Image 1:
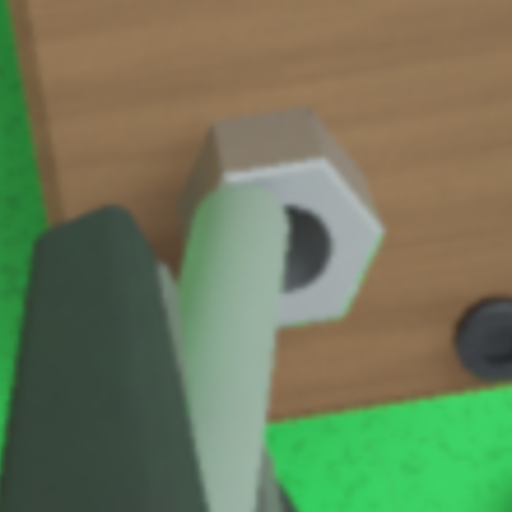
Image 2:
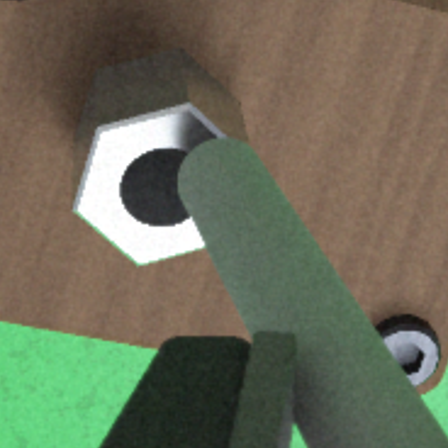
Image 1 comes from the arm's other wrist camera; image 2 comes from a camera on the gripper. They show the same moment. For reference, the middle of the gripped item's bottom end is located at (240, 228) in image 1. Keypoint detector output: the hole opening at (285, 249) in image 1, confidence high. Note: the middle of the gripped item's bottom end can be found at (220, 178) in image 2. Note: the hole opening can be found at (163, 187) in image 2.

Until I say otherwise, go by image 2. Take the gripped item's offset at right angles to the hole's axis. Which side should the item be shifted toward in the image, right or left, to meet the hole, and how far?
Left, 4.3 mm
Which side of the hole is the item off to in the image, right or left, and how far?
Right, 4.3 mm
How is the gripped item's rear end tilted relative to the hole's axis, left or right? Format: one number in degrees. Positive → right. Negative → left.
+8
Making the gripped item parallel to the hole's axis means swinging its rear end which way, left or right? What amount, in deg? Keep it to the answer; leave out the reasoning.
left, 8 degrees
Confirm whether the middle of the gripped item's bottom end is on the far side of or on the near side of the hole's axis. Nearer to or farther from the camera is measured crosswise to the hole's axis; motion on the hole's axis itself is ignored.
near side
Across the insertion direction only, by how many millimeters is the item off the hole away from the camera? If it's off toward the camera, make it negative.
-1.4 mm
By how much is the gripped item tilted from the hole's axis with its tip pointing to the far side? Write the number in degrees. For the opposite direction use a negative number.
+5
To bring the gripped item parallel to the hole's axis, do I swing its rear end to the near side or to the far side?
far side
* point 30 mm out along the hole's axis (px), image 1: (334, 439)
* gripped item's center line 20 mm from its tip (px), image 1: (222, 326)
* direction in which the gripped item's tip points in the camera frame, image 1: [0.15, -0.40, 0.90]
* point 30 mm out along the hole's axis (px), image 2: (189, 415)
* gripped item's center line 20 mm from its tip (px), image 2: (284, 288)
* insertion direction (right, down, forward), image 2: [-0.20, -0.30, 0.93]
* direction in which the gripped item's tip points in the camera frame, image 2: [-0.32, -0.21, 0.92]
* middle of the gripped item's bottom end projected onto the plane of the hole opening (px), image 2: (217, 162)
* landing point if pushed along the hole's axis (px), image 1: (237, 212)
